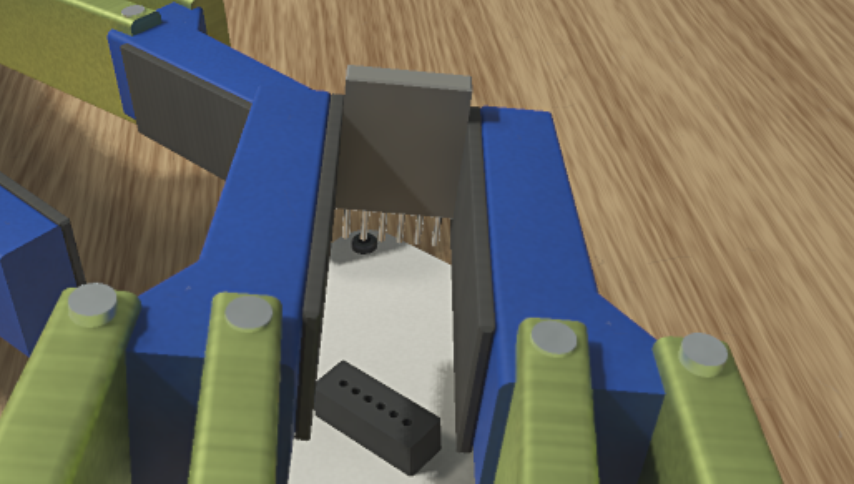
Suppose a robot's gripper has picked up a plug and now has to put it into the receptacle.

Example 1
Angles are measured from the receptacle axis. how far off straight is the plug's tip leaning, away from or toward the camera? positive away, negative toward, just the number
+3°
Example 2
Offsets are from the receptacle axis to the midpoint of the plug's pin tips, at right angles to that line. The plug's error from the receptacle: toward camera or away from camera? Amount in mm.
Away from camera, 3.4 mm.
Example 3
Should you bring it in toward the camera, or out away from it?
In toward the camera
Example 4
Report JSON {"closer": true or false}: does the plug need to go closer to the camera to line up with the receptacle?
{"closer": true}
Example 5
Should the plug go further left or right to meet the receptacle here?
left
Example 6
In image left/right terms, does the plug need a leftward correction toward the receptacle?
Yes
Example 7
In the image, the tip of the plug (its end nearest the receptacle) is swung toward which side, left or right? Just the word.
left
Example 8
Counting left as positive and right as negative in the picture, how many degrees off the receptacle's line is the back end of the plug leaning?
-8°
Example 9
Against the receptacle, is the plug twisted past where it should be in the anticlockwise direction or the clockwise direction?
anticlockwise
